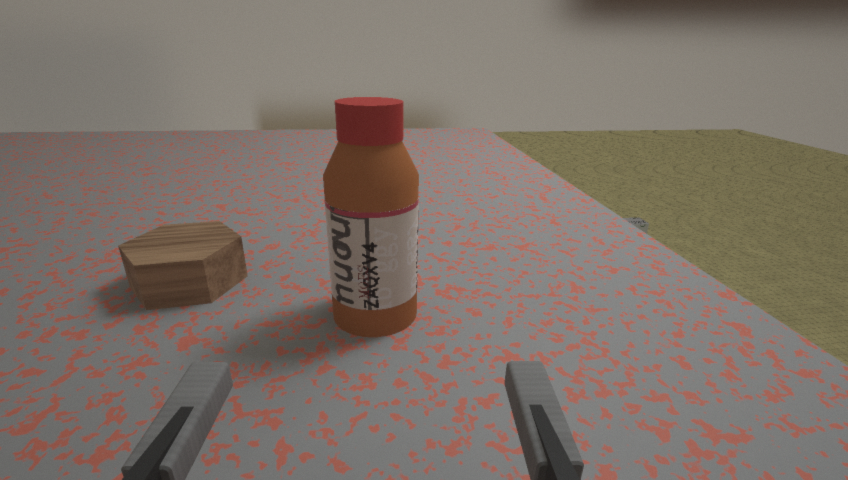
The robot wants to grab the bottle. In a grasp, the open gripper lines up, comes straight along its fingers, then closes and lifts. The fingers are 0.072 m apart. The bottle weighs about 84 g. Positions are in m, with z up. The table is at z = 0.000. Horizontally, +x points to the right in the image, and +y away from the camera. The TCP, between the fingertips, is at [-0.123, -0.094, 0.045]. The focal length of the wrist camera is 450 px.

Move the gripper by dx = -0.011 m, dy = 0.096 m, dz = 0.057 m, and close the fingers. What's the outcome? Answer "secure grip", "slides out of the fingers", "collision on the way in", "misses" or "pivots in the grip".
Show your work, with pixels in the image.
Open fingertips: [274, 99] and [451, 102]
Their height above the table: 0.102 m
Way in: clear.
The fingers overlap it by 0.013 m from their tips.
Width at the pads: 0.027 m
Once gripped, the pads press on it about 10° from head-on.
Weight: about 84 g
Center of mass: [372, 229]
The pads can hold that.
Answer: secure grip

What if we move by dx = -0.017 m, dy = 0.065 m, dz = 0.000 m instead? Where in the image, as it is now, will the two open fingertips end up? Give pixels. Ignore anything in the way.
[251, 260] and [435, 261]

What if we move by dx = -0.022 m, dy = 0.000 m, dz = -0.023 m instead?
[167, 437] and [422, 435]

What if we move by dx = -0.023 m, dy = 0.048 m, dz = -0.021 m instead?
[229, 330] and [420, 330]

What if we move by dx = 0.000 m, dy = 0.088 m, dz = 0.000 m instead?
[309, 238] and [472, 239]
